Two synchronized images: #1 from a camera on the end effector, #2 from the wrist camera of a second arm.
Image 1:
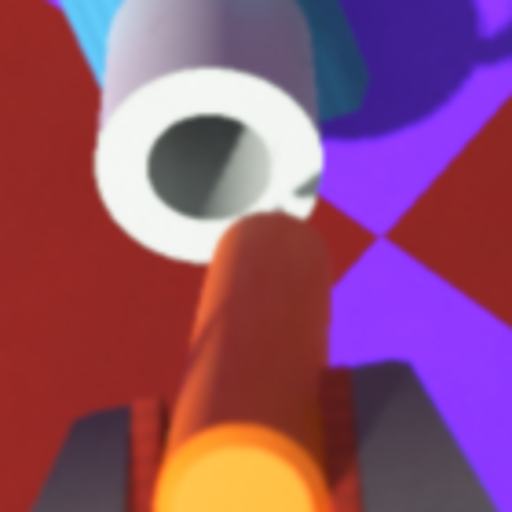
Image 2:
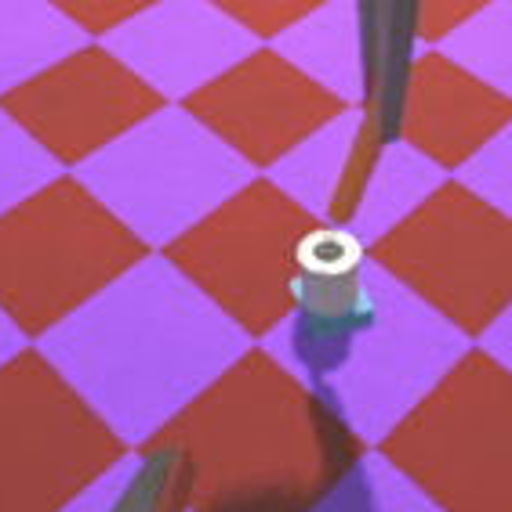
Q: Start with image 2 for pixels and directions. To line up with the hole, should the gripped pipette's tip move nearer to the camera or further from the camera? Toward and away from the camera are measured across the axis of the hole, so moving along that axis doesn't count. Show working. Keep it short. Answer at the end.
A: Image 2: tip at (321,257), hole at (328,251)
Image 1: tip at (278,210), hole at (209,168)
Let g be the gap along the axis, d the offset away from image 2's camera, and s the offset to the right in image 2
s ≈ -2.9 mm
In image 2 it looks -2.0 mm out along the axis: 0.72 g + 0.69 d = -2.0
In image 1 it looks 6.7 mm across the axis (right is positive): -1.0 d - 0.07 s = 6.7
Solving: g = 3.4 mm, d = -6.5 mm
So: further

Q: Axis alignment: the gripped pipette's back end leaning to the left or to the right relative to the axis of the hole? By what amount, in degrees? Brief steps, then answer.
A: Tip at (321,257)
50 mm back along its center line: (366,147)
If it were straight, that would be at (315,146)
The difference has a component of 51.2 px to the right
At about 3.08 px/mm, that's 51.2 / 3.08 = 16.6 mm
Its back end leans asin(16.6 / 50) = 19° that way, so its tip points to the left
So: right, 19°

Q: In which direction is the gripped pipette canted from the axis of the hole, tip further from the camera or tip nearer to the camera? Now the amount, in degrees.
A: nearer, 2°

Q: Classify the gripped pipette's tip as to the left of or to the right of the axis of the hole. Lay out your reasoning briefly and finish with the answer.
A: Tip at (321,257), hole at (328,251)
Gap along the axis ≈ 3.6 mm
Pushed straight in, it lands at (321,264)
Its miss has a component of 8.0 px to the left
Scale that way ≈ 2.73 px/mm
Offset = 8.0 / 2.73 = 2.9 mm
So: left
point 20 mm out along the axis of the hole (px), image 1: (209,289)
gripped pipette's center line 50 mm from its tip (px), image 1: (257,382)
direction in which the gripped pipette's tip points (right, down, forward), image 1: [0.09, -0.09, 0.99]
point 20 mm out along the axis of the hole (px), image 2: (327,210)
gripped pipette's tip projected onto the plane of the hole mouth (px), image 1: (277,189)

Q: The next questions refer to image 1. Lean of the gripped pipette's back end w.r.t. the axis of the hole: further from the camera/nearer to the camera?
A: nearer

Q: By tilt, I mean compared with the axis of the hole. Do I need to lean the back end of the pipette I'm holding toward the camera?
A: No.

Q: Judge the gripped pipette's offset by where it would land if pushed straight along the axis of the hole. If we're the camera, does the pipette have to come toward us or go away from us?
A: toward us
